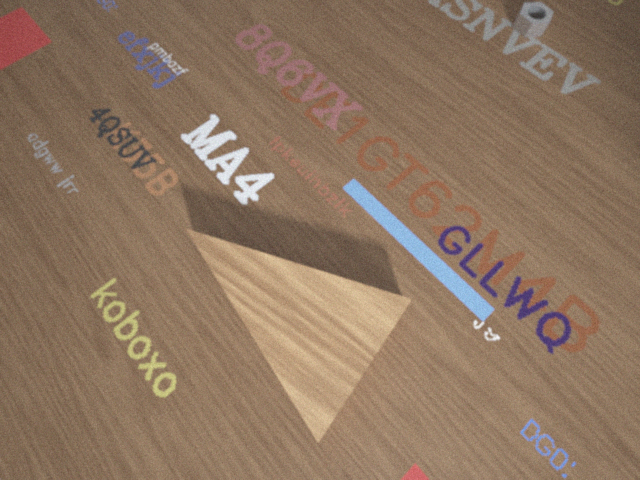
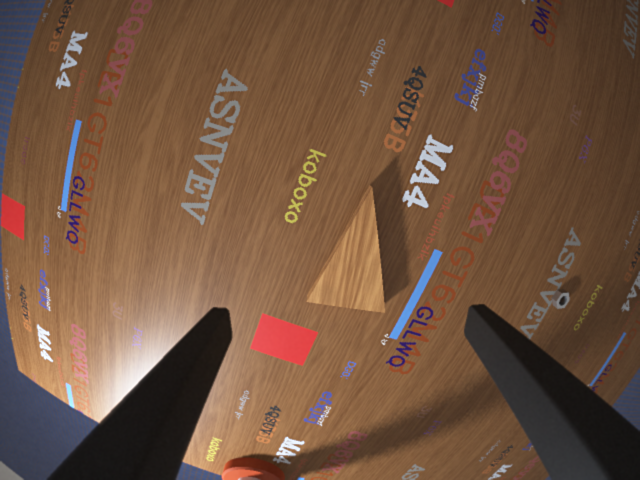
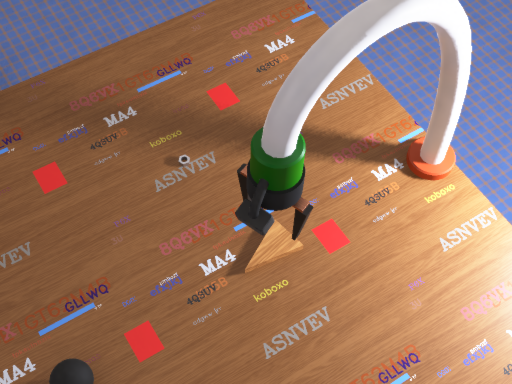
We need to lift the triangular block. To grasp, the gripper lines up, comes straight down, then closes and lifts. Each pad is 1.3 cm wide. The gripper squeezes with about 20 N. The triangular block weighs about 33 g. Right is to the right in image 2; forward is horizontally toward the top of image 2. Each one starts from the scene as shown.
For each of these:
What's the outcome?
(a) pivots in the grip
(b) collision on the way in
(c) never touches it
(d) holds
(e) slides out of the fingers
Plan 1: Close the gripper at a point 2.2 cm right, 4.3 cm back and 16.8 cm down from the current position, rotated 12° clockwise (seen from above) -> d
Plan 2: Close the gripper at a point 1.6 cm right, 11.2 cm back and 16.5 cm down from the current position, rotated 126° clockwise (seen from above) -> b
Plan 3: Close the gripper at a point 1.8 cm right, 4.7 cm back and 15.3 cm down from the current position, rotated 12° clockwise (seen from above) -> c
